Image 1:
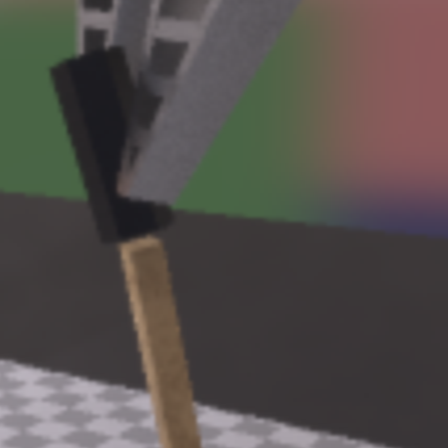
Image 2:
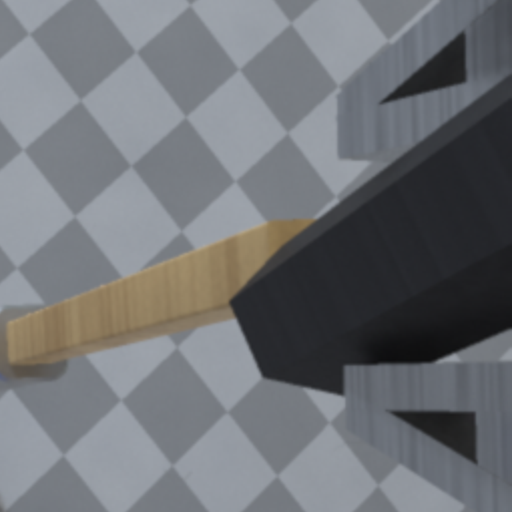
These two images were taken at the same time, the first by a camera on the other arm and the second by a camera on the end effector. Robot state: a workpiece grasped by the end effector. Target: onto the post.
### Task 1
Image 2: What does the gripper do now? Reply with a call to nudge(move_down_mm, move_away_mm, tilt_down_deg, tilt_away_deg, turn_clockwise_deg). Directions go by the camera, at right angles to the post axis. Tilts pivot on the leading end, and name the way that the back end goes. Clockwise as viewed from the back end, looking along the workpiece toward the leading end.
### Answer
nudge(-5.3, 3.3, 12, -1, 13)
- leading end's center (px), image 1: [138, 234]
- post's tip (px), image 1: [140, 243]
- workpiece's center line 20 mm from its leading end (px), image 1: [105, 124]
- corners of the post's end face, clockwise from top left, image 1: [118, 245], [150, 236], [163, 242], [131, 251]
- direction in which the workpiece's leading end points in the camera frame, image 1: [0.29, 0.95, 0.06]
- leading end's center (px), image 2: [313, 321]
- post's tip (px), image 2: [308, 256]
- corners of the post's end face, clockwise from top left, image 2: [266, 220], [344, 217], [350, 292], [272, 295]
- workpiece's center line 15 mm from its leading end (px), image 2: [435, 250]
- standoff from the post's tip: 0.3 cm
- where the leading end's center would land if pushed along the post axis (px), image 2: [288, 327]
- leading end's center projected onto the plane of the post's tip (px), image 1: [142, 253]
